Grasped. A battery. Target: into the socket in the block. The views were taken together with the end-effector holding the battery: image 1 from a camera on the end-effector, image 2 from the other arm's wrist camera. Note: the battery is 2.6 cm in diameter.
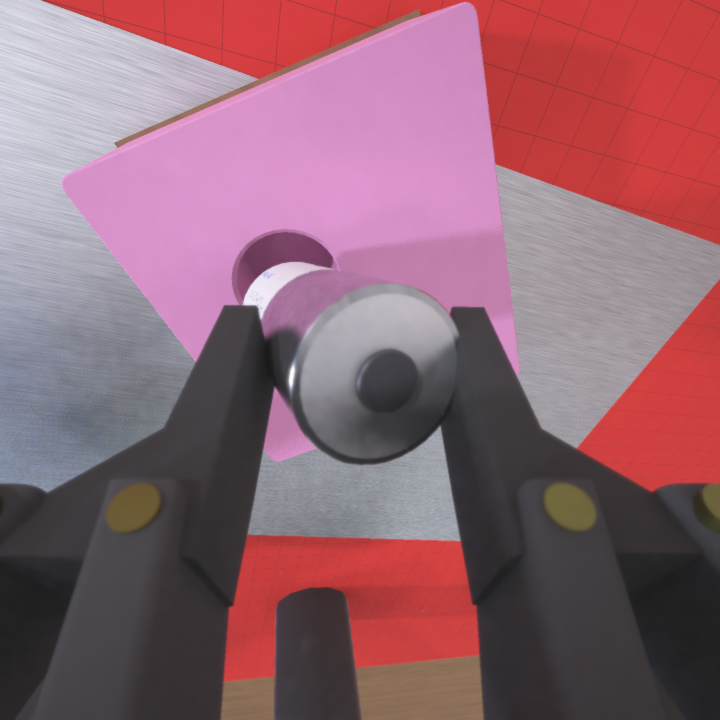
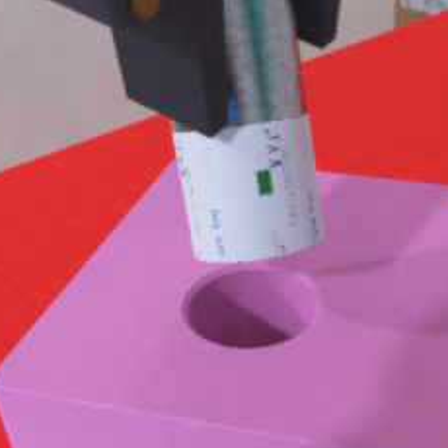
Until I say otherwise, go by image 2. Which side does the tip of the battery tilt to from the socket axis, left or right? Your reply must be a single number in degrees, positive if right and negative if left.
5
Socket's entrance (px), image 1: [289, 284]
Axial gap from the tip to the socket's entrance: 13.8 mm
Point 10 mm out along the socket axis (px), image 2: [249, 263]
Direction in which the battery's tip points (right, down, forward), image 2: [0.13, 0.96, 0.26]
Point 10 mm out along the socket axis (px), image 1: [289, 301]
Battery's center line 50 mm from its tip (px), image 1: [385, 380]
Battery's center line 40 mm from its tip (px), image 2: [227, 38]
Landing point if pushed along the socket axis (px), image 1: [295, 291]
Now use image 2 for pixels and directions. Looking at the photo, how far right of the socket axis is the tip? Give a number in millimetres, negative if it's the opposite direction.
2.5
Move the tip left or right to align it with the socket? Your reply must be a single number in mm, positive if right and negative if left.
-2.5
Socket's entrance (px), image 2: [252, 302]
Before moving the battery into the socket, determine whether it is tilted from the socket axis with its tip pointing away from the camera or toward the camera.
Toward
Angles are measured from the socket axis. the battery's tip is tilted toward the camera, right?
yes
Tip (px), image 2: [260, 247]
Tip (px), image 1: [296, 316]
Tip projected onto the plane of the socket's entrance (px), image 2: [264, 302]
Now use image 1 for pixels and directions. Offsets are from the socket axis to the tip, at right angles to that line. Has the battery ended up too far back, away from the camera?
Yes
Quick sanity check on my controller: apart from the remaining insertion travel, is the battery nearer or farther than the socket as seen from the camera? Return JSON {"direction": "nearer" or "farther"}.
{"direction": "farther"}
